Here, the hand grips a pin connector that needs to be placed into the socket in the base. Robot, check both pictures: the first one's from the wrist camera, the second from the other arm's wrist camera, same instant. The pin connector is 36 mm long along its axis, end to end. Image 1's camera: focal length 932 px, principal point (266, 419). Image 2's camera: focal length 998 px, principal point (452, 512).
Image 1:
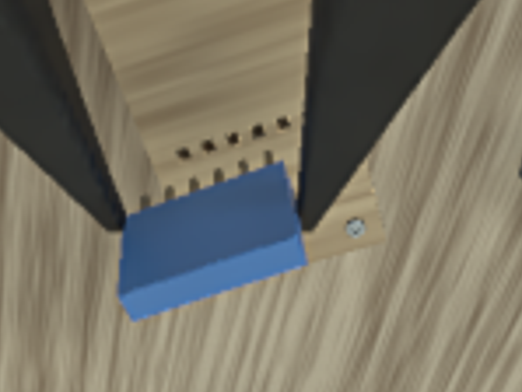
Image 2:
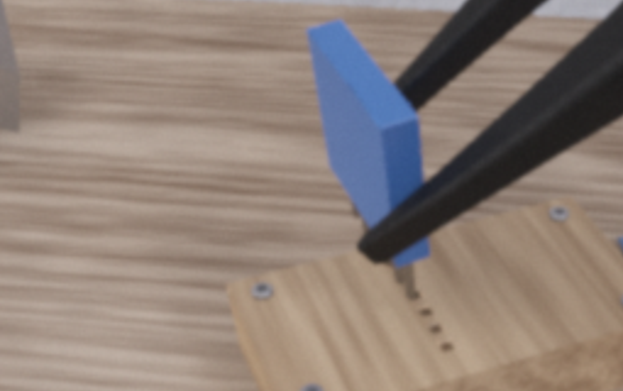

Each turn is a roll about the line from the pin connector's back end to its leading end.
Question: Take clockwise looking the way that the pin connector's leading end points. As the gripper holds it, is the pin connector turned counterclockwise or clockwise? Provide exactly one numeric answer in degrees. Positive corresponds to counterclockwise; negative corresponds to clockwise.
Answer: 19
